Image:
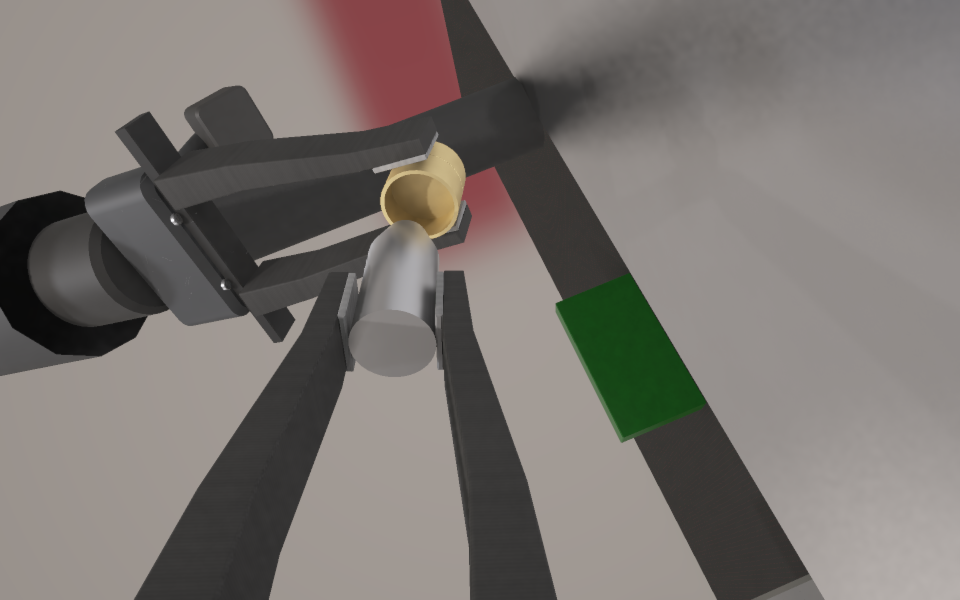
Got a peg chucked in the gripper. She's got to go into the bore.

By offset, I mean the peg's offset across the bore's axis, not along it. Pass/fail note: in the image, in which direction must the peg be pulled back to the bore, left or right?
Right
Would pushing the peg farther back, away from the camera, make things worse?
Yes
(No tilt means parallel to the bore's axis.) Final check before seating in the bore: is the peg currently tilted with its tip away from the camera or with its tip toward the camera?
It is tilted with its tip 5.9° away from the camera.
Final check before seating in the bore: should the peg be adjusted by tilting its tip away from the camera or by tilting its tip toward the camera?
It should be adjusted by tilting its tip 5.9° toward the camera.
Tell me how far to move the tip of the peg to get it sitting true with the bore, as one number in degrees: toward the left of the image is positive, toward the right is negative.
-5.4°
